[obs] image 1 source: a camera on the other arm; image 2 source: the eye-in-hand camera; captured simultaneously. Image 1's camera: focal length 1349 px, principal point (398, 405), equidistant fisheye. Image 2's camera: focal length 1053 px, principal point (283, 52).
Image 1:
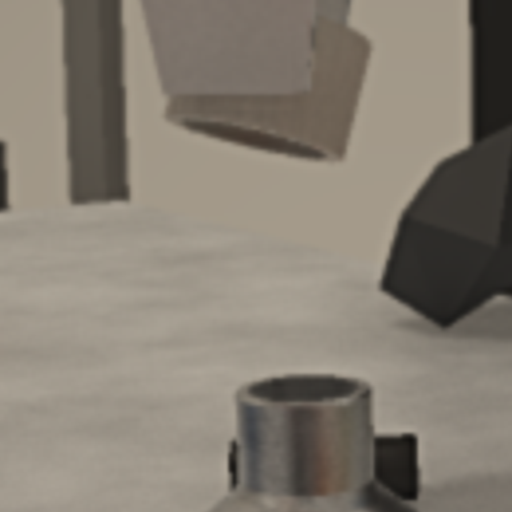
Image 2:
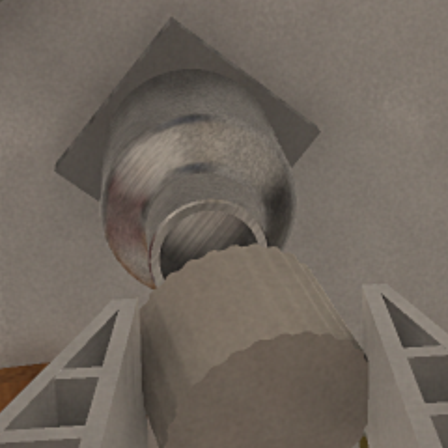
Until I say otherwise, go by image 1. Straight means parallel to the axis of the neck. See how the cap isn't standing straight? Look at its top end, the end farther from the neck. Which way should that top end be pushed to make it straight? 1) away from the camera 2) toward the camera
2
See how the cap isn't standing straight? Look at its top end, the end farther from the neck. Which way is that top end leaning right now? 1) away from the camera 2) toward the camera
1
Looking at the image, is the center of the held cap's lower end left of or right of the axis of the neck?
left
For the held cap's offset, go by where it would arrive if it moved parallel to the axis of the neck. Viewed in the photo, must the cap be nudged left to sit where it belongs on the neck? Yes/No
No
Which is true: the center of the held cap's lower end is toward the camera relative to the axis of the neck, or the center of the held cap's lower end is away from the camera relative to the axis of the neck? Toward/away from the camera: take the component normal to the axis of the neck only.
away
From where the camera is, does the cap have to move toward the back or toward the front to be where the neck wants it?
front
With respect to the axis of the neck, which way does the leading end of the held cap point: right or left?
left
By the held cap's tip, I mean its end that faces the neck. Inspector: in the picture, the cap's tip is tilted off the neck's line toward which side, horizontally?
Left
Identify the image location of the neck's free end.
(303, 388)
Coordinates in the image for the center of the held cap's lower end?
(253, 139)
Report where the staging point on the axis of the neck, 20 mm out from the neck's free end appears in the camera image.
(297, 220)
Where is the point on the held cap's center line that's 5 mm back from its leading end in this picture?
(263, 97)
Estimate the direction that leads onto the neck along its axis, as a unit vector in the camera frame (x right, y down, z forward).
[0.02, 0.97, 0.25]
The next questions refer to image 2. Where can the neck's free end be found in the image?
(209, 257)
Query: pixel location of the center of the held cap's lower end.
(227, 329)
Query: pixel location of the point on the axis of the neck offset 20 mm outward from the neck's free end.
(223, 328)
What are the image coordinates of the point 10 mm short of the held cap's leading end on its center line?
(260, 395)
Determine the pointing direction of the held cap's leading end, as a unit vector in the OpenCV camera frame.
[-0.36, -0.42, 0.83]
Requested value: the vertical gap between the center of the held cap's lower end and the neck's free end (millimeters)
29.6 mm
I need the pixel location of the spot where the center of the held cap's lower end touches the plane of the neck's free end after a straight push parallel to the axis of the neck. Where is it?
(206, 223)
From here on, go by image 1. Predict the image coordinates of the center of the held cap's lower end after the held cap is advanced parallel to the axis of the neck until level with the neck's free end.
(262, 388)
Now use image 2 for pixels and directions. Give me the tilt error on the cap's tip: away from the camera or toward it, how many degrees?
Toward the camera, 15°
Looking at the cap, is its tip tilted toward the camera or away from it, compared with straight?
toward
